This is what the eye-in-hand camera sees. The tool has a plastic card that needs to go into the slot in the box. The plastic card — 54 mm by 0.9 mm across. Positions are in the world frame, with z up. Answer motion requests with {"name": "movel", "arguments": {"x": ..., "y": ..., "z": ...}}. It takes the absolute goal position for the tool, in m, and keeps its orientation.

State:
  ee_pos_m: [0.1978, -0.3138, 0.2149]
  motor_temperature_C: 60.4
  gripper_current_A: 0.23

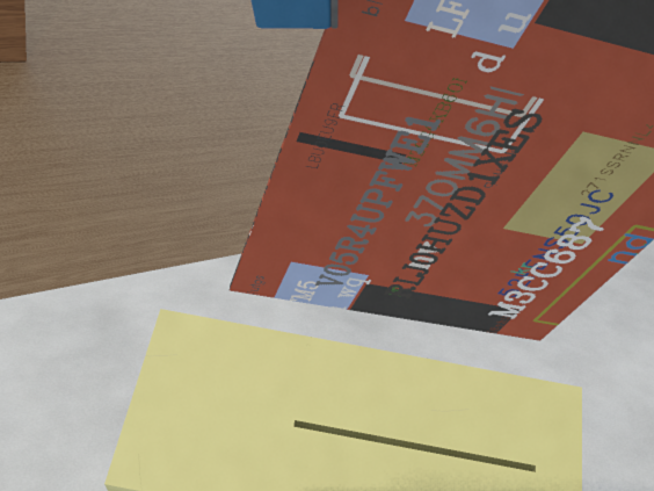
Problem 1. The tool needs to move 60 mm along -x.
{"name": "movel", "arguments": {"x": 0.1378, "y": -0.3138, "z": 0.2149}}

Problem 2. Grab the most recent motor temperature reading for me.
60.4 C
